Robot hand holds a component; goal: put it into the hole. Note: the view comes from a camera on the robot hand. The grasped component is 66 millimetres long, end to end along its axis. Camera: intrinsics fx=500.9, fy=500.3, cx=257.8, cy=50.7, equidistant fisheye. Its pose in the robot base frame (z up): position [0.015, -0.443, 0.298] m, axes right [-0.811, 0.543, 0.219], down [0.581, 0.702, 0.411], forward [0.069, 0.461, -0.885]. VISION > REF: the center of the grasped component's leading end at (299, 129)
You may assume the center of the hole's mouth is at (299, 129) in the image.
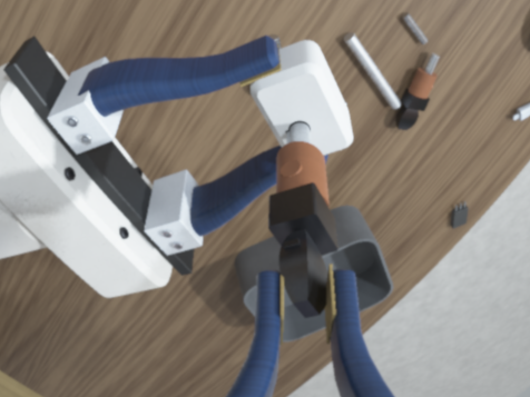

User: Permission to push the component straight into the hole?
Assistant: Yes. It's lined up and straight, so push it straight in.
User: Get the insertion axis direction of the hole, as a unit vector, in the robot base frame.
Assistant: [-0.27, 0.05, -0.96]
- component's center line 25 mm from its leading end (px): (302, 184)
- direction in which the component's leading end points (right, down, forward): [0.04, -0.51, 0.86]
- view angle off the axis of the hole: 39.9 degrees
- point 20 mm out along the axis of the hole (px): (301, 172)
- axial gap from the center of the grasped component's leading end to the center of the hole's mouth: 0.2 mm
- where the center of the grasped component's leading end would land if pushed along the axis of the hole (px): (299, 129)
